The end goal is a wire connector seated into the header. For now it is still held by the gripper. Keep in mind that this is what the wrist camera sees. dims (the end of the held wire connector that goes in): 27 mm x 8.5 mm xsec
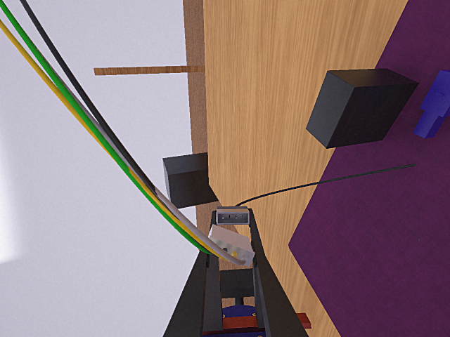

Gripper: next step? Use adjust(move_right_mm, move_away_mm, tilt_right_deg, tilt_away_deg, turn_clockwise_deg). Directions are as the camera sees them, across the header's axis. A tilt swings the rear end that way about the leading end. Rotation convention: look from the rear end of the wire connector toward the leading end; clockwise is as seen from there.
adjust(4.9, 1.4, 0, 0, -22)
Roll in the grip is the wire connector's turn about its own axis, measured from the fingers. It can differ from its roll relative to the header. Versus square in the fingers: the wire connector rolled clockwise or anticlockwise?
clockwise
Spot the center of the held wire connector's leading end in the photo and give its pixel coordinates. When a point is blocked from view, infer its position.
(228, 236)
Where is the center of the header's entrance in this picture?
(233, 218)
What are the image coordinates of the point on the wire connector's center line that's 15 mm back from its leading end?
(229, 244)
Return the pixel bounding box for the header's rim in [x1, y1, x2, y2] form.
[217, 213, 248, 223]
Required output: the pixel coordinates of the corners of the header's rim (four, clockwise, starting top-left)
(217, 213), (248, 213), (248, 223), (217, 223)
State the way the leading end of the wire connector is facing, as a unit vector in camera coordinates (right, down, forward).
[0.01, -0.07, 1.00]
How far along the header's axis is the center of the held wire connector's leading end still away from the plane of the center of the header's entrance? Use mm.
Hard to tell at this size: probably 38 to 61 mm. A closer look would help.
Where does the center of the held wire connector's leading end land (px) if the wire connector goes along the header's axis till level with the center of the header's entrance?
(227, 217)
